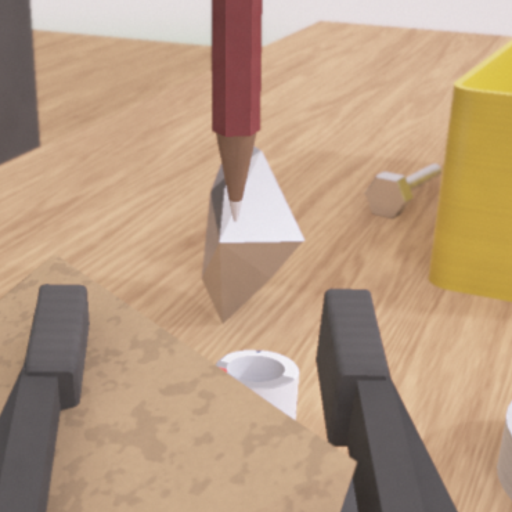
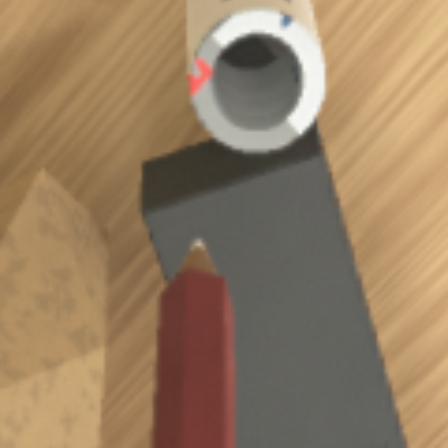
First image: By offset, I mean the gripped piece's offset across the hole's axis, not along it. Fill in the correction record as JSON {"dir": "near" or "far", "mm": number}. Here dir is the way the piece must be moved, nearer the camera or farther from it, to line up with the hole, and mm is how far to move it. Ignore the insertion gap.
{"dir": "far", "mm": 10.0}
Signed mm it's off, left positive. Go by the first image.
5.2 mm
